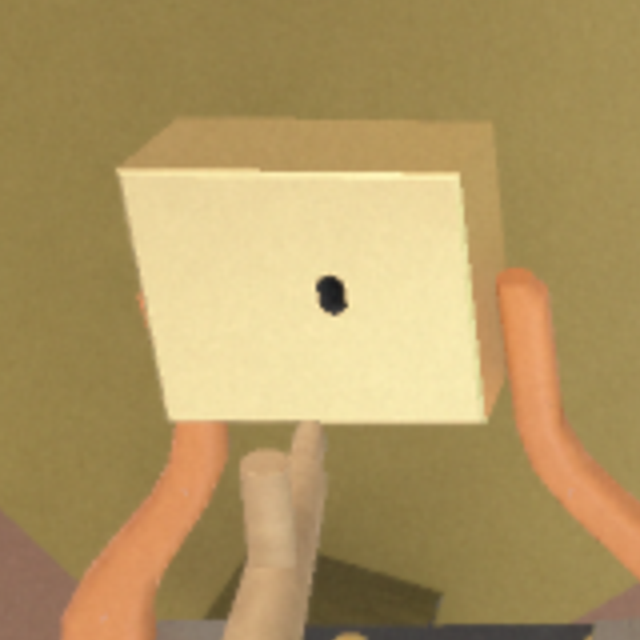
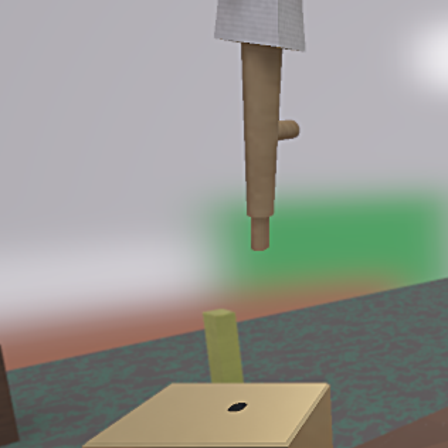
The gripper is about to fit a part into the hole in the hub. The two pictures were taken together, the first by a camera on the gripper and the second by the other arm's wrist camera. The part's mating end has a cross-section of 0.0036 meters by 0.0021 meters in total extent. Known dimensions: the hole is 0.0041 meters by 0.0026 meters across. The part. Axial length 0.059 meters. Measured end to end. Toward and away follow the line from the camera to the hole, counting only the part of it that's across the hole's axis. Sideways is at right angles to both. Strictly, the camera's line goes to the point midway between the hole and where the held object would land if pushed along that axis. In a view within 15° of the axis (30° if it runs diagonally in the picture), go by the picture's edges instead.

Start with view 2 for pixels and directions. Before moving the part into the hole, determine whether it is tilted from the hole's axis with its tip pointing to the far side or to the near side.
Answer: Far side

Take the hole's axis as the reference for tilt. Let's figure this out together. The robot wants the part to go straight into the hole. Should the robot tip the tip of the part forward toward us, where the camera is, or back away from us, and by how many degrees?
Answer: Forward toward us, 10 degrees.

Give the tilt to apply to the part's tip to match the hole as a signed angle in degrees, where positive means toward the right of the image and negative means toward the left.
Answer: +4°

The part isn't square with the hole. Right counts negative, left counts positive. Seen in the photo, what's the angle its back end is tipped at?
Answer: -4°

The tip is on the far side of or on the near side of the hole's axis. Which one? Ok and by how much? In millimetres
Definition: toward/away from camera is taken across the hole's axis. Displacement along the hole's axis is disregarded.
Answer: 2.6 mm to the near side

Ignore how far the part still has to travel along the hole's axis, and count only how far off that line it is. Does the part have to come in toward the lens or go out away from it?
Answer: out

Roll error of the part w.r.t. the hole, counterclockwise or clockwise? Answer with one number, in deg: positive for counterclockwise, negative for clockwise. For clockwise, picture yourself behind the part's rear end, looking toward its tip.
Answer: -6

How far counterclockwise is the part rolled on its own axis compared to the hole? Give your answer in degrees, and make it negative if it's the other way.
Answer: -6
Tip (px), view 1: (311, 437)
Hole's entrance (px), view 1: (331, 295)
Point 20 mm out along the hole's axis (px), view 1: (264, 390)
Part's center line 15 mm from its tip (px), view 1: (282, 559)
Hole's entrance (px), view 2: (237, 407)
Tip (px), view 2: (260, 248)
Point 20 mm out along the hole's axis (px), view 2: (228, 292)
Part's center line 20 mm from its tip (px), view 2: (261, 120)
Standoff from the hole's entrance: 27.3 mm
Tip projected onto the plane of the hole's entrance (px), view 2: (271, 408)
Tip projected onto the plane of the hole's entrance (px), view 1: (396, 300)

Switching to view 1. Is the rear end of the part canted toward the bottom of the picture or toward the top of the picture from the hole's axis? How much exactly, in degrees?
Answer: 8° down

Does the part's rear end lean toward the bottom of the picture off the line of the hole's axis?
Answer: Yes
